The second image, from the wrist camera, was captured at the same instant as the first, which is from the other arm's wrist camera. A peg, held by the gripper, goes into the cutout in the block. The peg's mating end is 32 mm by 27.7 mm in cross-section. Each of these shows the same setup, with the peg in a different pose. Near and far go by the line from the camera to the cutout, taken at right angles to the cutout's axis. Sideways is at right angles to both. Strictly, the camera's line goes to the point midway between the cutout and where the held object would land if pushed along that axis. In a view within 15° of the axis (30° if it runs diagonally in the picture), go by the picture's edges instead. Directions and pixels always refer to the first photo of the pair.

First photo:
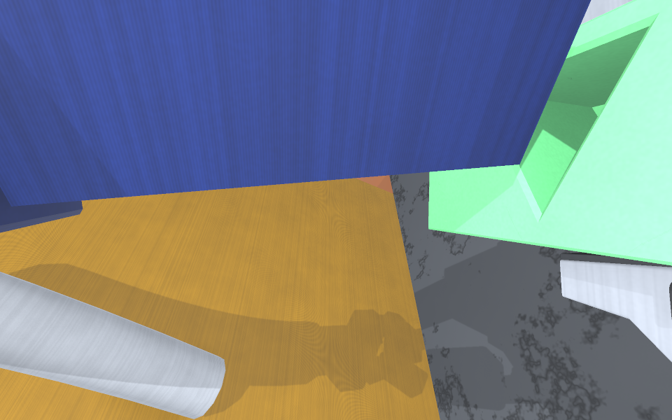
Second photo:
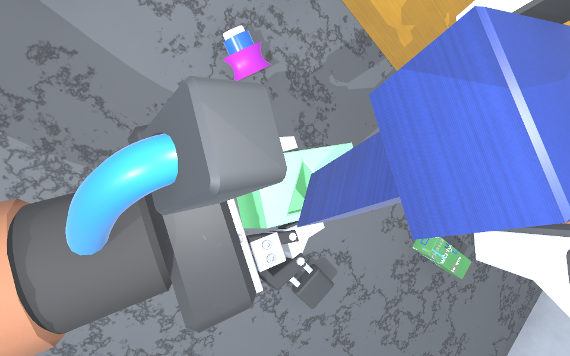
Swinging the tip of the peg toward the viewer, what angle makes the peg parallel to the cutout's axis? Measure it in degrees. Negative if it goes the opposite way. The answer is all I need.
-0.8
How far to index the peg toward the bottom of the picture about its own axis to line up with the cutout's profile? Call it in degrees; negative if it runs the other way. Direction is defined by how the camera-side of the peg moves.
-2.8
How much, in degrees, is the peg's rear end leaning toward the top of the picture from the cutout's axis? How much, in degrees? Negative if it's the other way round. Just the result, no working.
-7.1
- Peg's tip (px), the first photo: x=518, y=63

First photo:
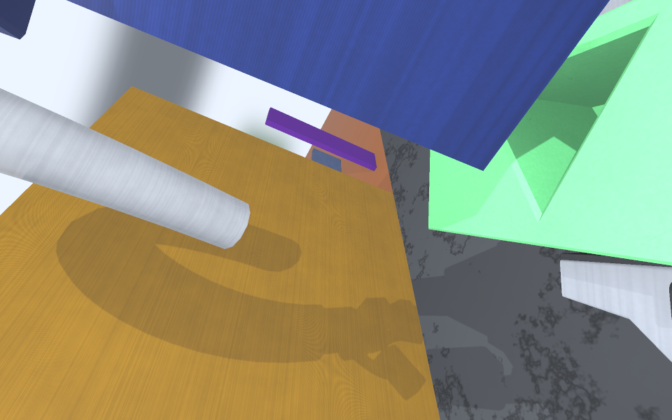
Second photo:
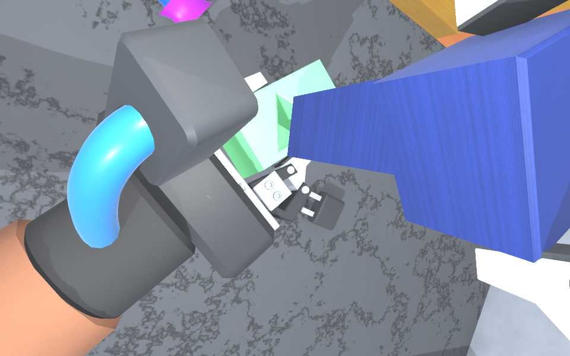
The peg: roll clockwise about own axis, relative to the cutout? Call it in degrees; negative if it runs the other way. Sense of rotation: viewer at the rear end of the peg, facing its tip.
4.0
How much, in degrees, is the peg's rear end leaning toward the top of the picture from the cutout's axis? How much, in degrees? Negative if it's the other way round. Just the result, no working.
14.4
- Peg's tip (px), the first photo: x=512, y=75

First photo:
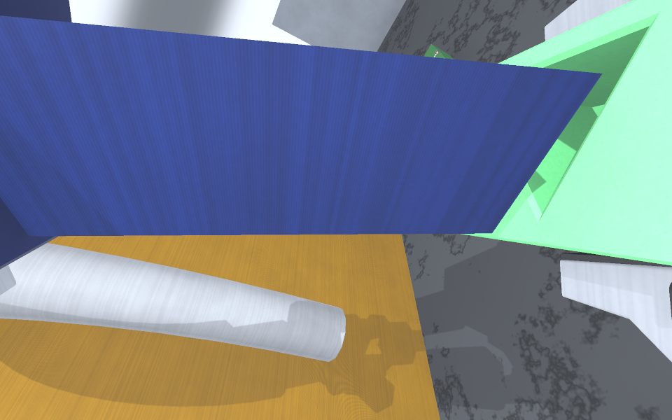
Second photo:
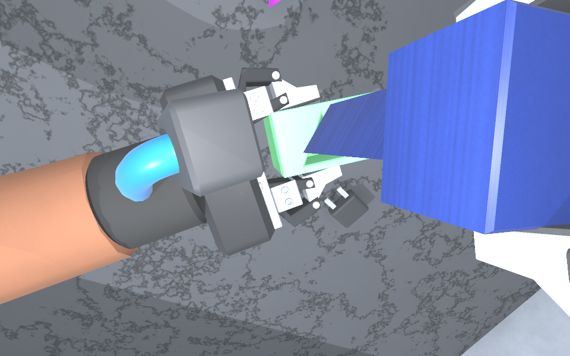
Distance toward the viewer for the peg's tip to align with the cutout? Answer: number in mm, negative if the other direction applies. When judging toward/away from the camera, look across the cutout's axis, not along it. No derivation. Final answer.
-2
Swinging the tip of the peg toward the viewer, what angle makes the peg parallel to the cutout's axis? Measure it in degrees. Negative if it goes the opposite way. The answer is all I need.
-8.8
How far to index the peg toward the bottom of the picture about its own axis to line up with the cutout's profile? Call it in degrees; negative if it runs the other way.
-13.1
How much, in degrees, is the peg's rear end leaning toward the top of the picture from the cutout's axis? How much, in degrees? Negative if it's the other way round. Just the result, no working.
-2.6
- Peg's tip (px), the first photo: x=509, y=137

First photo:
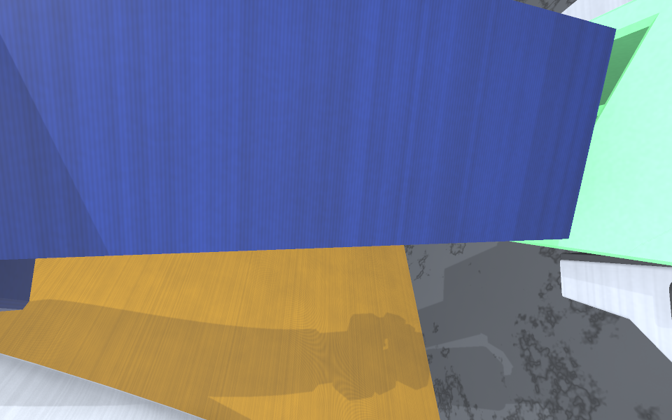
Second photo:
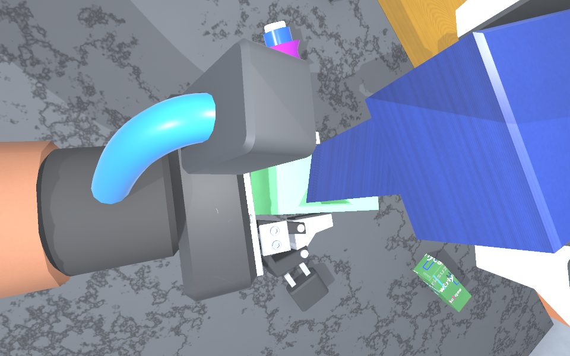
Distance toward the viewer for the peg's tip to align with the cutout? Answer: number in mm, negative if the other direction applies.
-5
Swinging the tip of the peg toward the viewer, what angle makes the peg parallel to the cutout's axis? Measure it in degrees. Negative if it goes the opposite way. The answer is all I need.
0.0
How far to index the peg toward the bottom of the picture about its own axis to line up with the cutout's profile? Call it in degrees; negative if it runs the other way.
19.4
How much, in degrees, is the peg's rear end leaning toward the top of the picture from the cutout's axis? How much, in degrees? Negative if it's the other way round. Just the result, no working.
0.0
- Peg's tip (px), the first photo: x=539, y=138

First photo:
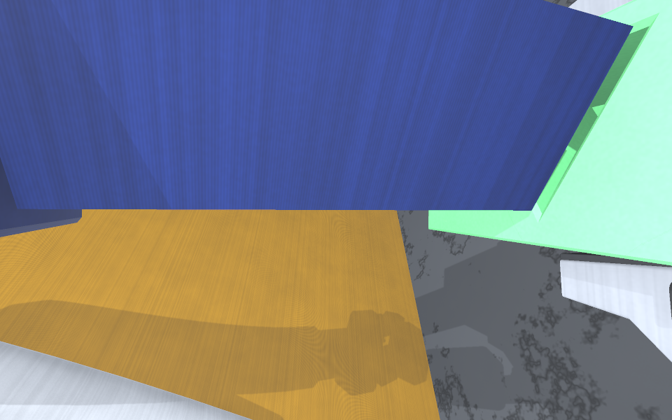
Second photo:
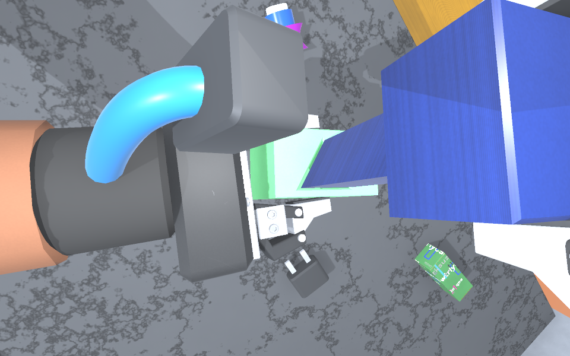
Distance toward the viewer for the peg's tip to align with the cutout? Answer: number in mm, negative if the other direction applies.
0
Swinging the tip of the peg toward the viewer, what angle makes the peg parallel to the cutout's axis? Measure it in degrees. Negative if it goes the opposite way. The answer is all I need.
0.0
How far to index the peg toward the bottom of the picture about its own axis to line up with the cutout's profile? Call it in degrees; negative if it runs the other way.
0.0
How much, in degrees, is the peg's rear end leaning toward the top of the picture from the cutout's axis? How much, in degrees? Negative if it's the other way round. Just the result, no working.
0.0
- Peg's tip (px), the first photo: x=534, y=114

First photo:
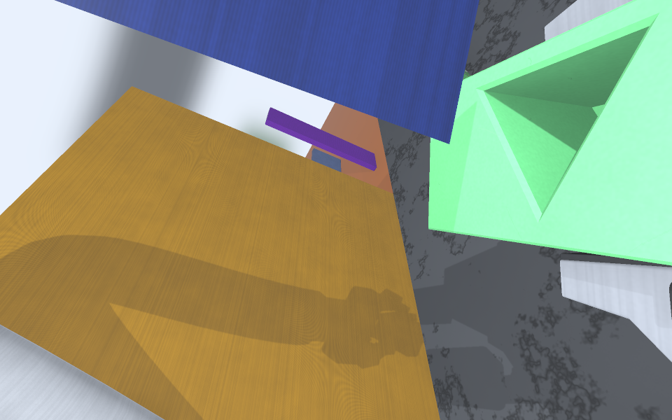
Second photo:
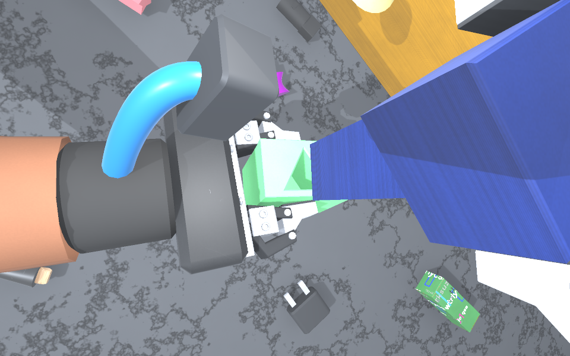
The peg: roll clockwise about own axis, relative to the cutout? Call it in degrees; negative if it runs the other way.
-30.6
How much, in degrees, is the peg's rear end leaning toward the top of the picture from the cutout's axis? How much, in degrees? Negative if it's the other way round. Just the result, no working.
12.0
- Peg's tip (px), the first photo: x=431, y=60
